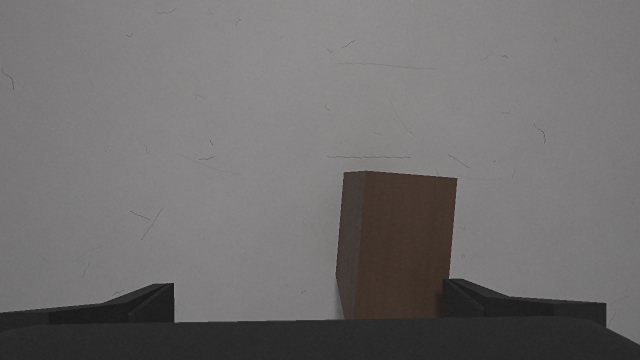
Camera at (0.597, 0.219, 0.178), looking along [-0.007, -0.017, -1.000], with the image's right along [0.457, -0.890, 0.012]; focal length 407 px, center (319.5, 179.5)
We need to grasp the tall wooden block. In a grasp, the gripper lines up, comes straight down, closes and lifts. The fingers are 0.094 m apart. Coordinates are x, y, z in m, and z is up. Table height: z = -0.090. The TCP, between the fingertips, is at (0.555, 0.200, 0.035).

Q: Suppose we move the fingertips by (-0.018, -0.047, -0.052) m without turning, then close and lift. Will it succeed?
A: No

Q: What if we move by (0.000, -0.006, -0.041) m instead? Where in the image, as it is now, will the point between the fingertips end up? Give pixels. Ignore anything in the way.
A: (323, 282)

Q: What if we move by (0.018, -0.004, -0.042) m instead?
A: (336, 244)

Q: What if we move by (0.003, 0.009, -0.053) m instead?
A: (296, 256)
